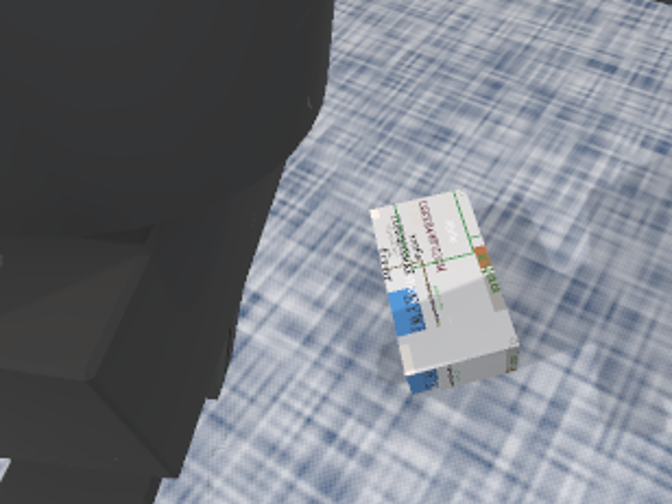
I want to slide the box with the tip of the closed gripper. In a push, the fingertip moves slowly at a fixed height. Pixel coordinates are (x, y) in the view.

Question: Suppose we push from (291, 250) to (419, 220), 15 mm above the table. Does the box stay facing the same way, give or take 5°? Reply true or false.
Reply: false
